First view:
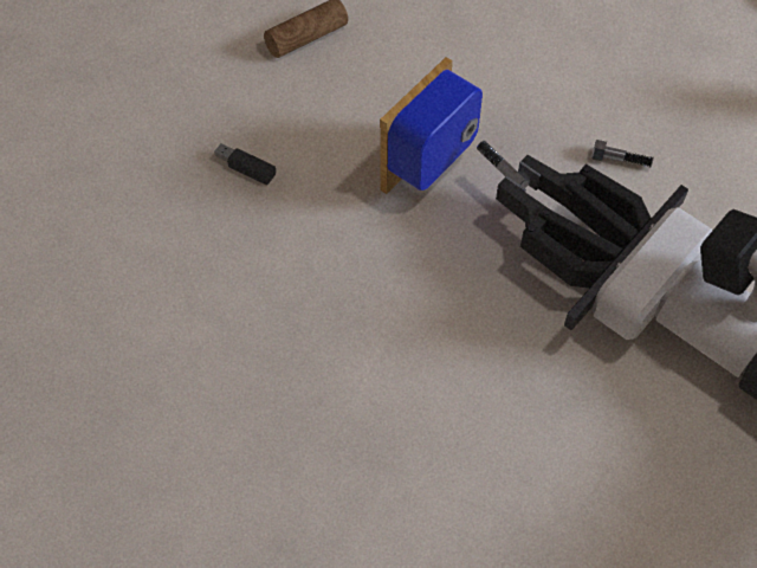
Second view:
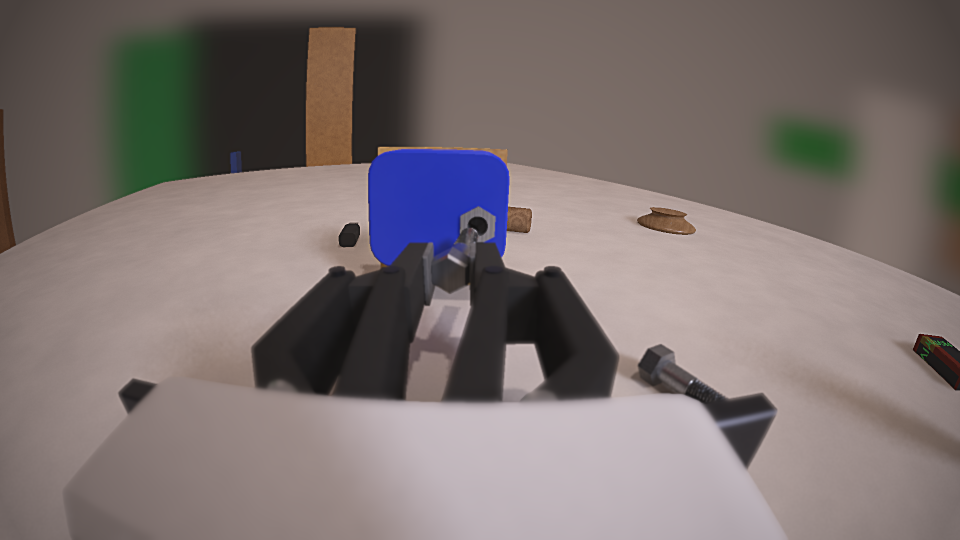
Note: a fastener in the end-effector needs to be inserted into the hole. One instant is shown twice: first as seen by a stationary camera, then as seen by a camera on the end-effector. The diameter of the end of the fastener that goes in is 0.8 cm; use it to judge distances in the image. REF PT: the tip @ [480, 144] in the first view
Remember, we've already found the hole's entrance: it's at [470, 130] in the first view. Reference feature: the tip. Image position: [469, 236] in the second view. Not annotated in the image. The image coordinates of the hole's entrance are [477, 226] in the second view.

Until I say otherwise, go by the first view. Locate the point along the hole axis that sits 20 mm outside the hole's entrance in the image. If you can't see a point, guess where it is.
[495, 146]
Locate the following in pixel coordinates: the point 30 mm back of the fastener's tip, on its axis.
[513, 175]
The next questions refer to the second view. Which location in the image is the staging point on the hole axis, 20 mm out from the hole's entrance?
[478, 237]
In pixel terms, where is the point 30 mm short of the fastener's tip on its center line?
[454, 264]
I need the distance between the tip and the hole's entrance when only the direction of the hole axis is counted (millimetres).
11 mm
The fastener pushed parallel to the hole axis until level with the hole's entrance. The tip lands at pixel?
[469, 230]
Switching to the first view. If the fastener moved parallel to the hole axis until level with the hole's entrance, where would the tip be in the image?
[466, 135]
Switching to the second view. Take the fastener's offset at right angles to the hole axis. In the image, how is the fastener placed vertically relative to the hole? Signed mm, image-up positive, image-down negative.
-2 mm
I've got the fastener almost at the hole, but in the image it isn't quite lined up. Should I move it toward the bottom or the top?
top
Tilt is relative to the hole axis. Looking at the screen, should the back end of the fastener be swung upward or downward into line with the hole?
upward
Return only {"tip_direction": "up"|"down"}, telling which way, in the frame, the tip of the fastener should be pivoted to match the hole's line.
{"tip_direction": "down"}
